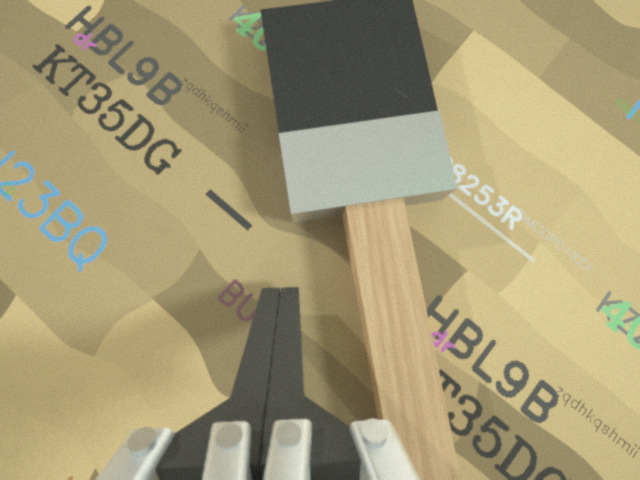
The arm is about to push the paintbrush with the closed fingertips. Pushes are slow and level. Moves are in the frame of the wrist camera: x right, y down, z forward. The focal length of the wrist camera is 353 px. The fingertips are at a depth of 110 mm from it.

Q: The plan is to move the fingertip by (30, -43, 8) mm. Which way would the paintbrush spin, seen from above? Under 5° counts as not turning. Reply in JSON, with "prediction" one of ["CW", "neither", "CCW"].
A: {"prediction": "neither"}
